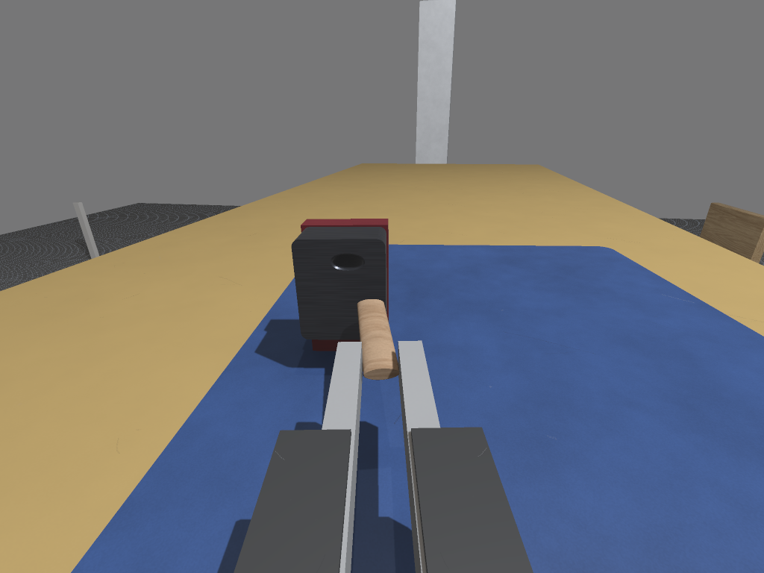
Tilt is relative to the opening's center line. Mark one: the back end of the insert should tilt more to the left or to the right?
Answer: left

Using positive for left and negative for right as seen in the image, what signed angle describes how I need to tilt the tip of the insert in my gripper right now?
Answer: -8°

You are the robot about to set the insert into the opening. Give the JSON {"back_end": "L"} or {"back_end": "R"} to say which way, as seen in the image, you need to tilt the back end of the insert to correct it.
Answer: {"back_end": "L"}

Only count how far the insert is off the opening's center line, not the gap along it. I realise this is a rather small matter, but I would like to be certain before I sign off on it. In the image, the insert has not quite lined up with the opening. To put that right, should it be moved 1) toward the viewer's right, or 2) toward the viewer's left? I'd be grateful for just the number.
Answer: 2

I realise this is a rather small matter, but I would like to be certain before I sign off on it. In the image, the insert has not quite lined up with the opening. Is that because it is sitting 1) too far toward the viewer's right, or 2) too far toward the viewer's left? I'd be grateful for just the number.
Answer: 1

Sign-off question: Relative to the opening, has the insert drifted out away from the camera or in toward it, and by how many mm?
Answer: Out away from the camera, 18.1 mm
